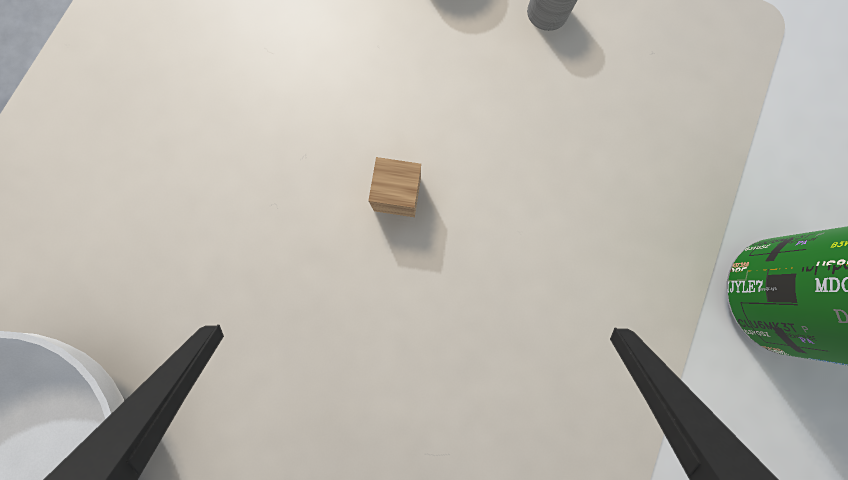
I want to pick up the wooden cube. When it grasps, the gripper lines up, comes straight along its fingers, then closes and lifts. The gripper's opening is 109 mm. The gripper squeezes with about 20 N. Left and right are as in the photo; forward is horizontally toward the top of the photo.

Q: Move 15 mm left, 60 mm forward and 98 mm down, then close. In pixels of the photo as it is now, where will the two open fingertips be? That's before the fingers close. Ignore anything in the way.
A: (297, 204) and (487, 206)

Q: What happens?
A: It's held firmly, and lifts cleanly.

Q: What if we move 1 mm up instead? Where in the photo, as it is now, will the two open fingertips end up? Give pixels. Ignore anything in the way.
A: (219, 330) and (614, 333)

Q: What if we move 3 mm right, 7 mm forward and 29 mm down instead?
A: (274, 302) and (575, 305)

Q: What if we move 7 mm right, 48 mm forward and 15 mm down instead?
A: (279, 179) and (599, 183)

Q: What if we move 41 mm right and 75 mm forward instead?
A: (375, 80) and (723, 86)

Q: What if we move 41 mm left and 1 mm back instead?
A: (71, 333) and (466, 336)

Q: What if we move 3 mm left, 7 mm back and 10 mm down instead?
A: (226, 351) and (584, 353)

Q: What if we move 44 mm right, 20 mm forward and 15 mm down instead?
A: (385, 263) and (715, 266)
